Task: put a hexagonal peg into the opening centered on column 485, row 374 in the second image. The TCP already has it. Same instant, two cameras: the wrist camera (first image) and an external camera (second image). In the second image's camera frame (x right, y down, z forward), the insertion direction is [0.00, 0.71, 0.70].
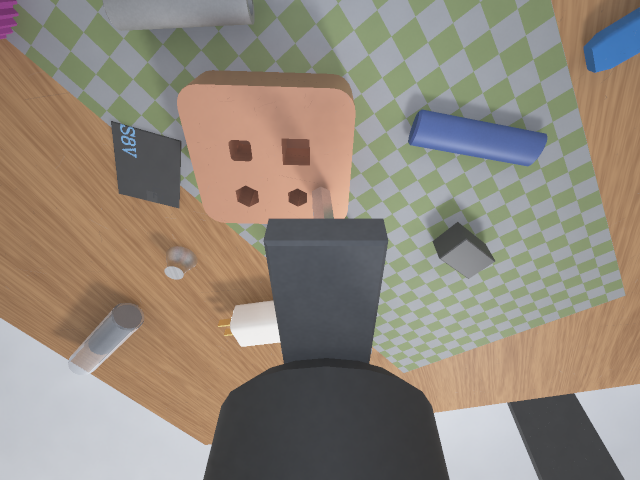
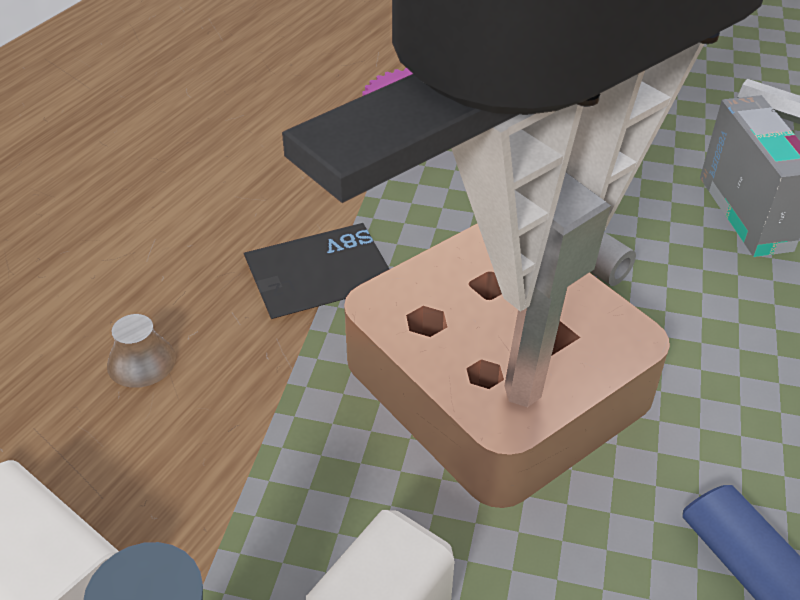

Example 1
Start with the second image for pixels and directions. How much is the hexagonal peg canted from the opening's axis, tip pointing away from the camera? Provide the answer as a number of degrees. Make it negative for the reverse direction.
4

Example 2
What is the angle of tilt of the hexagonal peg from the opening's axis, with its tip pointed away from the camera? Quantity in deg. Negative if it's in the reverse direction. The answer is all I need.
4

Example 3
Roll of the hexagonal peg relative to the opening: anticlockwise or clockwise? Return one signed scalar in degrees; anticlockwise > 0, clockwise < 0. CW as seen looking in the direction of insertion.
2

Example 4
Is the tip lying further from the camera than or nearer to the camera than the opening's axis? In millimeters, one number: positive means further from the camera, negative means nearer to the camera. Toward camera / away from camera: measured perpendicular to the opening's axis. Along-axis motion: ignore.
-6.2

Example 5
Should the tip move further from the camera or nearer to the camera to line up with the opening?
further

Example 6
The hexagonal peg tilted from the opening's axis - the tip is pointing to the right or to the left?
left
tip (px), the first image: [320, 195]
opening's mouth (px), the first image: [297, 197]
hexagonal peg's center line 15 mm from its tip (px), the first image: [322, 212]
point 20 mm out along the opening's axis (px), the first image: [294, 219]
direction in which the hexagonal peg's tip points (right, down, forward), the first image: [-0.07, -0.67, 0.74]
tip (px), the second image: [522, 391]
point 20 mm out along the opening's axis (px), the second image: [489, 326]
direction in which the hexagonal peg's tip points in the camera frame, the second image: [-0.02, 0.65, 0.76]
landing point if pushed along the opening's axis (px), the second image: [522, 395]
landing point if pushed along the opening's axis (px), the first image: [321, 193]

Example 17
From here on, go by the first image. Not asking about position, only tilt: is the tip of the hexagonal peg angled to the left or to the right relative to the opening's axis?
left
